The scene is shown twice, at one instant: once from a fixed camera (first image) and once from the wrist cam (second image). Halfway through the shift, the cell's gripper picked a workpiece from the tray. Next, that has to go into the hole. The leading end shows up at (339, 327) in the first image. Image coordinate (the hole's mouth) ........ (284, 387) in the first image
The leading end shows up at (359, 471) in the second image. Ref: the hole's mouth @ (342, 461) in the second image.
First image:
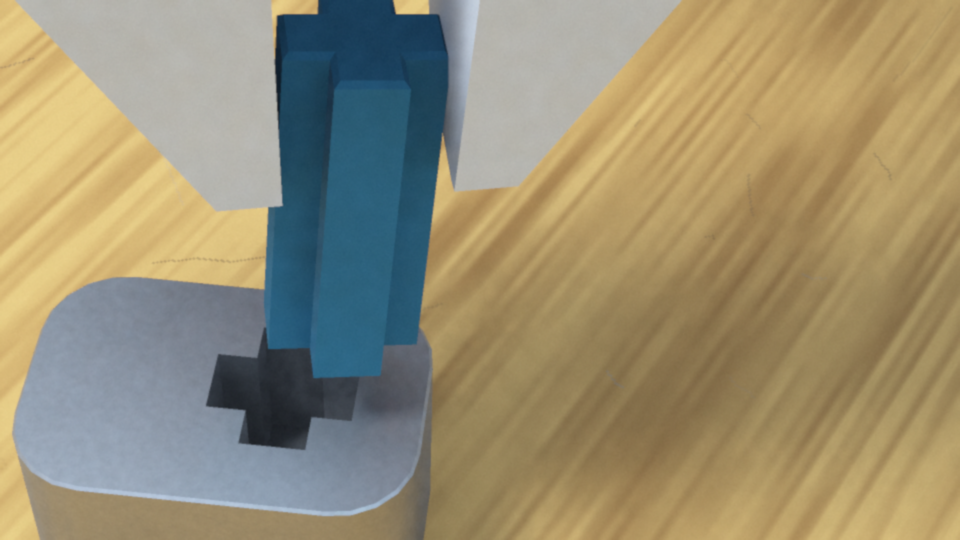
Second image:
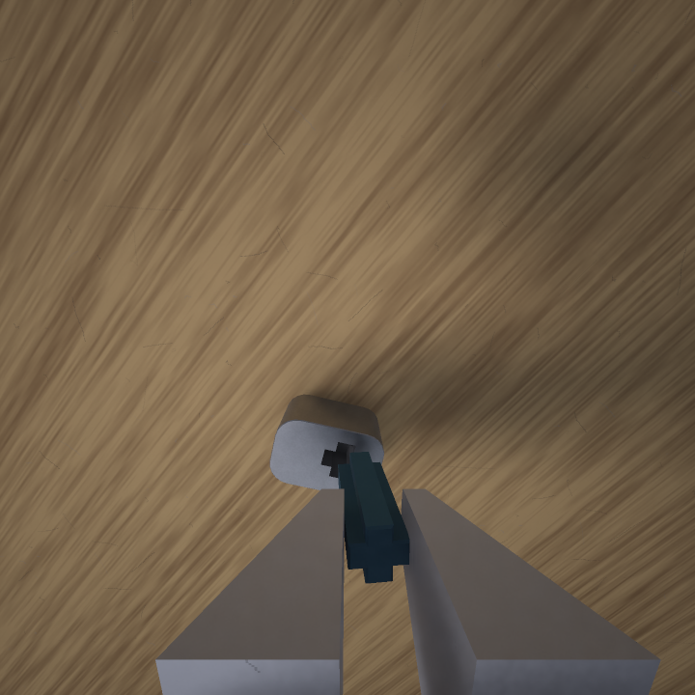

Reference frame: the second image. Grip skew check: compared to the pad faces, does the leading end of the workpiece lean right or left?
left
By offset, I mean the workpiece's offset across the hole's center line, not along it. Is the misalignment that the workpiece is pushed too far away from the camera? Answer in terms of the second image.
No
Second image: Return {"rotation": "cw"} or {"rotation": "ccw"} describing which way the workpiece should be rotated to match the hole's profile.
{"rotation": "cw"}
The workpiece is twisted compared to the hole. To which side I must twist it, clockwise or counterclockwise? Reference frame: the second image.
Clockwise
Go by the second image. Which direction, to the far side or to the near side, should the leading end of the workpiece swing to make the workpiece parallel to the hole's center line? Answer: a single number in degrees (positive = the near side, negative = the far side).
6.2
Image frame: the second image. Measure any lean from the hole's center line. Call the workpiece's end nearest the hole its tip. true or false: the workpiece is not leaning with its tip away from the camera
false
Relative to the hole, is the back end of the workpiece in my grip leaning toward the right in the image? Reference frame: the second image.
Yes
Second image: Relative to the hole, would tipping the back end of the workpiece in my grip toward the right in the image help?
No
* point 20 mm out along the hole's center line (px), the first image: (275, 271)
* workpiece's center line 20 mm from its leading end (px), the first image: (351, 188)
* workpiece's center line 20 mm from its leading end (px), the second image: (367, 505)
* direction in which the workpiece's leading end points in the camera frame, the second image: [-0.09, -0.14, 0.99]
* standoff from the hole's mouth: 8.1 mm
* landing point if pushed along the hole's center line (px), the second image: (358, 458)
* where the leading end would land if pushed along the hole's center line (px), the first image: (341, 372)
